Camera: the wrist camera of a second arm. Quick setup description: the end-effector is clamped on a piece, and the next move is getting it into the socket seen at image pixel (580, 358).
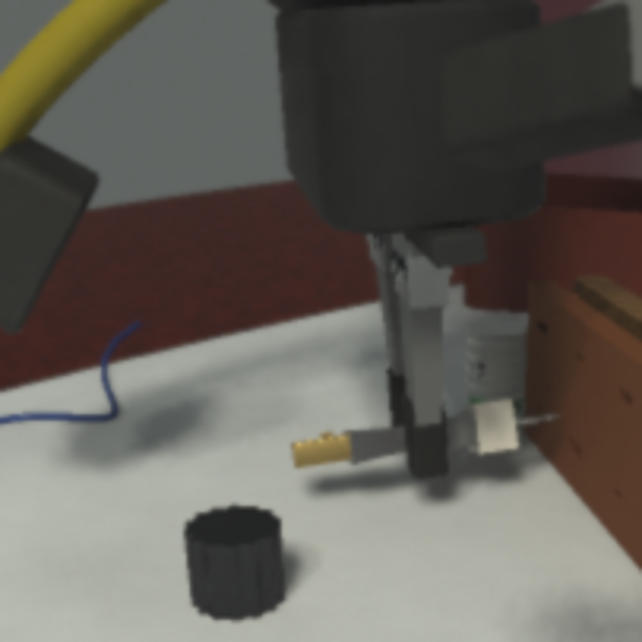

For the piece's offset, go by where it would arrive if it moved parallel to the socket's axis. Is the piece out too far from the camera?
Yes

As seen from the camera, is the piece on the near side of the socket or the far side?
far

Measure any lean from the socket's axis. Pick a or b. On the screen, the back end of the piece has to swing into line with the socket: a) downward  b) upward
b

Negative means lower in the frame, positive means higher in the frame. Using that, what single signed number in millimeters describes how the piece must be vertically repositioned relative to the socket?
+14.5 mm

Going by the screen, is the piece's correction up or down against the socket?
The correction is up on the screen.
